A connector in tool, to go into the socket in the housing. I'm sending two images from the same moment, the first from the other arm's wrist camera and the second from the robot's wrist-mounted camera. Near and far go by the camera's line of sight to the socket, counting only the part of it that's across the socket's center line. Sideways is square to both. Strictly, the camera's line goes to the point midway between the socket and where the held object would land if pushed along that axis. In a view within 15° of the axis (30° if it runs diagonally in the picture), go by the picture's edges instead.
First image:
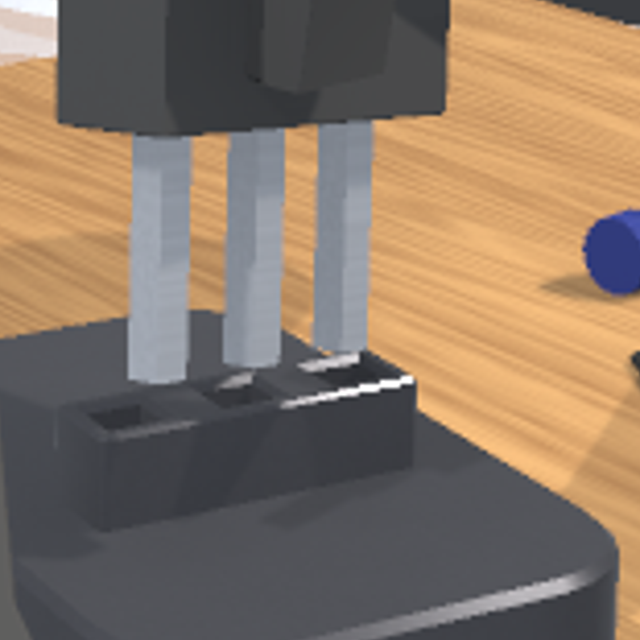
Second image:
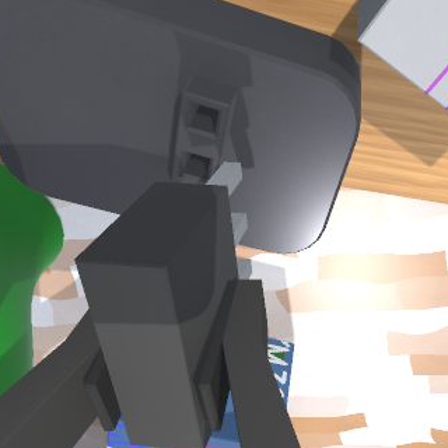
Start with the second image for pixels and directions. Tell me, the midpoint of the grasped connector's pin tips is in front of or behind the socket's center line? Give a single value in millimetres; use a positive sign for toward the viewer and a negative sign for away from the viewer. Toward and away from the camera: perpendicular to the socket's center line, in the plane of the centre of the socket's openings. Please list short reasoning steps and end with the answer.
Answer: The second image: tip at [239, 220], socket at [195, 167]
The first image: tip at [251, 363], socket at [239, 390]
Let g be the gap along the axis, d the offset away from the second image's camera, and s the offset to the right in the second image
s ≈ 13.0 mm
In the second image it looks 6.6 mm out along the axis: 0.56 g + 0.83 d - 0.07 s = 6.6
In the first image it looks 2.4 mm out along the axis: 0.93 g - 0.13 d - 0.33 s = 2.4
Solving: g = 7.7 mm, d = 3.8 mm
=> -3.8
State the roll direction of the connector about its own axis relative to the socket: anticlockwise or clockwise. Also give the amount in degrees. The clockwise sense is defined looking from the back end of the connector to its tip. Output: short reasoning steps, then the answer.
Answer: Across its tip, its midline runs from [231, 219] to [246, 220]
Matched to the socket, that would run from [231, 217] to [246, 222]
So it's rolled about 18° anticlockwise
=> 18° anticlockwise
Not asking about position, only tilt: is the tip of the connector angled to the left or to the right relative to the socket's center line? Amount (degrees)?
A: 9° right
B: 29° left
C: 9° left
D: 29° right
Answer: A
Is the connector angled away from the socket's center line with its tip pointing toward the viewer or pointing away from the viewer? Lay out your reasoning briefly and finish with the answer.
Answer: Tip at [239, 220]
30 mm back along its center line: [191, 295]
If it were straight, that would be at [211, 314]
The difference has a component of 9.5 px toward the viewer
At about 3.83 px/mm, that's 9.5 / 3.83 = 2.5 mm
Its back end leans asin(2.5 / 30) = 5° that way, so its tip points away from the viewer
=> Away
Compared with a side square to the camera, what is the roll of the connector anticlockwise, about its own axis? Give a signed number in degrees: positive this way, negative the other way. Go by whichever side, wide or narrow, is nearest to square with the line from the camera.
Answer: 34
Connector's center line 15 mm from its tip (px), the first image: [255, 197]
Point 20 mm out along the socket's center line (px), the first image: [240, 188]
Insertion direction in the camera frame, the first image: [-0.01, 0.96, 0.29]
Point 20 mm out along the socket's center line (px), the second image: [172, 218]
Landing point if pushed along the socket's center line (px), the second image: [244, 201]
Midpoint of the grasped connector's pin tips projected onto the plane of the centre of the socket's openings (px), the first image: [250, 443]
